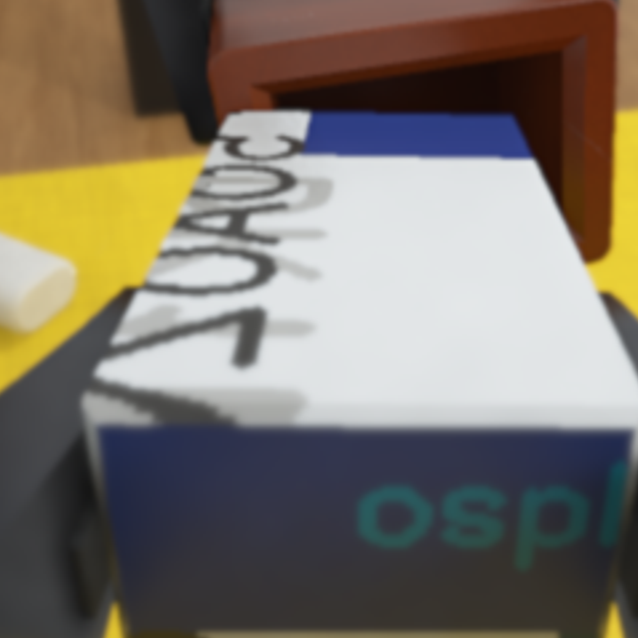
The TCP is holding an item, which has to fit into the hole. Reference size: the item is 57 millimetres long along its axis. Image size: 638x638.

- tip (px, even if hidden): [371, 194]
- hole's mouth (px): [429, 169]
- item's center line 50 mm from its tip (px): [368, 475]
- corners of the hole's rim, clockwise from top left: [269, 99], [568, 54], [568, 229], [302, 274]
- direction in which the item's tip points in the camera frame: [-0.02, -0.45, 0.89]
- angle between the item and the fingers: 0 degrees
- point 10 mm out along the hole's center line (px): [446, 206]
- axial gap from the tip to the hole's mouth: 3 mm
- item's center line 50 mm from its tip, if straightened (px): [466, 508]
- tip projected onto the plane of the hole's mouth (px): [368, 184]

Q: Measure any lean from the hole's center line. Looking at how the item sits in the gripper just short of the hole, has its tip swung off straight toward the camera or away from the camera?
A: Its tip has swung 6° away from the camera.

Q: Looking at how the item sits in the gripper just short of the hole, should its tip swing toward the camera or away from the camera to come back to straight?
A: Its tip should swing 6° toward the camera.

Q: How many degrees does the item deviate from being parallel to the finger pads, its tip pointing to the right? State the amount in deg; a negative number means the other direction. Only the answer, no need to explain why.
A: 0

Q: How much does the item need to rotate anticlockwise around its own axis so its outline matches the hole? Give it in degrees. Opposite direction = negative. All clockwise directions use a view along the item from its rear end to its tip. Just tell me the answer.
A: 8

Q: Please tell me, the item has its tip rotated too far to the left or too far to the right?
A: Too far to the right.

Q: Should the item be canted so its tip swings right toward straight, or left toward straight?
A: Left
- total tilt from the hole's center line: 9 degrees
